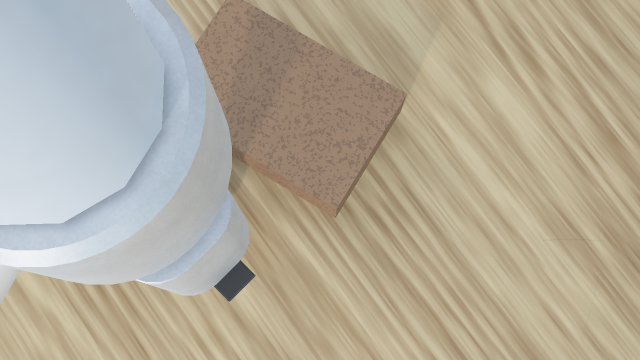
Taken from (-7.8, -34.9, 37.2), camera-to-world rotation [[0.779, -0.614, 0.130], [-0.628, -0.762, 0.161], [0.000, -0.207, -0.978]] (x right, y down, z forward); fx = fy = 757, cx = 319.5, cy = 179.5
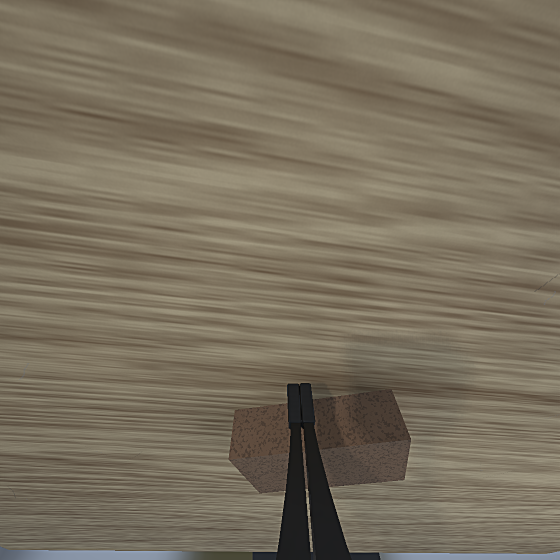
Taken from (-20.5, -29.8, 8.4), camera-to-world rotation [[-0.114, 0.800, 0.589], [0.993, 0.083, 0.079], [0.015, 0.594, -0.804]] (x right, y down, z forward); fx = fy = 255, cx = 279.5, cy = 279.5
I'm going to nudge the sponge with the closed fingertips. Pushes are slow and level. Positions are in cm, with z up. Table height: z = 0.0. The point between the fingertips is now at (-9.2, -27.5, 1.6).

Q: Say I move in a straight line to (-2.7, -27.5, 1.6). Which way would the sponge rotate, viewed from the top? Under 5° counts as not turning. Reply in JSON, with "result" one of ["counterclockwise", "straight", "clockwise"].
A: {"result": "counterclockwise"}
